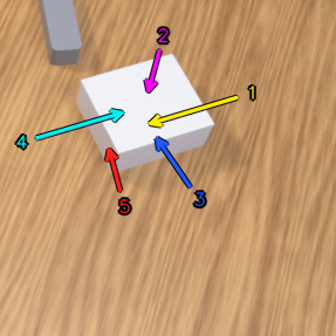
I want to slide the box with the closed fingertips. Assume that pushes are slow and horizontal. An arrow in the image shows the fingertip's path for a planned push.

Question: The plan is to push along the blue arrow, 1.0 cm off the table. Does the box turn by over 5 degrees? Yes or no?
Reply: No
